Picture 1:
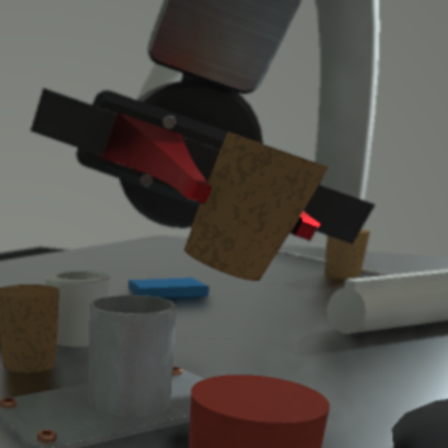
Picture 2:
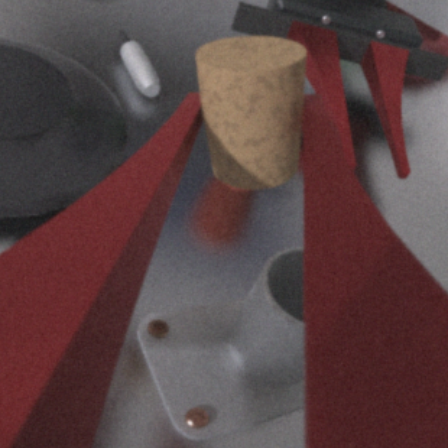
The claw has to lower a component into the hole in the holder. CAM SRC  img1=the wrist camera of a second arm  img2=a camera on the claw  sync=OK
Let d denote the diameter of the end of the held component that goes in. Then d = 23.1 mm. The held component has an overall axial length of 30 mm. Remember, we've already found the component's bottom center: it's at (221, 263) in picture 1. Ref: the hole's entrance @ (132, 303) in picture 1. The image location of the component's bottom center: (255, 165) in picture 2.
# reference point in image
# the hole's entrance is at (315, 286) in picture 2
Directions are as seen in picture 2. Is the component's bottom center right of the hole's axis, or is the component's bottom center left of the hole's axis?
Left
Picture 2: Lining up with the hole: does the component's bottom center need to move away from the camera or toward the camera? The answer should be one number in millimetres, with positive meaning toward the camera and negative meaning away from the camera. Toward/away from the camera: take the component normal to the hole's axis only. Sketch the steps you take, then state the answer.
Picture 2: bottom at (255, 165), hole at (315, 286)
Picture 1: bottom at (221, 263), hole at (132, 303)
Let g be the gap along the axis, d the offset away from picture 2's camera, and s the offset to the right in picture 2
s ≈ -25.8 mm
In picture 2 it looks 17.4 mm out along the axis: 0.67 g + 0.73 d + 0.12 s = 17.4
In picture 1 it looks 10.7 mm out along the axis: 0.98 g - 0.22 d + 0.05 s = 10.7
Solving: g = 15.4 mm, d = 14.0 mm
Final answer: 14.0
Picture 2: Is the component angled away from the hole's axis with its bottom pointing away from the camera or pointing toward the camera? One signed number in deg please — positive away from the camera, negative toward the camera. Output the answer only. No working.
-1
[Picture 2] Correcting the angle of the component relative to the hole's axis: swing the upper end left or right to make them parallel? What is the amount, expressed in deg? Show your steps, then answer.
Bottom at (255, 165)
20 mm back along its center line: (252, 91)
If it were straight, that would be at (281, 100)
The difference has a component of 30.9 px left
At about 4.4 px/mm, that's 30.9 / 4.4 = 7.0 mm
Its upper end leans asin(7.0 / 20) = 20° that way, so its bottom points right
Final answer: Right, 20°
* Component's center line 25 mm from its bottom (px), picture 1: (268, 168)
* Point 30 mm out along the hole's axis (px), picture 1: (136, 201)
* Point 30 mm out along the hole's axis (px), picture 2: (368, 201)
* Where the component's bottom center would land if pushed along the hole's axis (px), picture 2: (238, 207)
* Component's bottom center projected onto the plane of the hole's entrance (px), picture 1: (216, 321)
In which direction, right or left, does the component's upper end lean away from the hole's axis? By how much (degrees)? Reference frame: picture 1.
Right, 20°
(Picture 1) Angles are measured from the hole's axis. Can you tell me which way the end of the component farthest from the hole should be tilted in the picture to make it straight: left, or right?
Left
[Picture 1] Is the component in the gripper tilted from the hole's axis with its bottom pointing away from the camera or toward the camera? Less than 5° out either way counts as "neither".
neither
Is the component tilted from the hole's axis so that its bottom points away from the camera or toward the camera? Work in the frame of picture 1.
Away
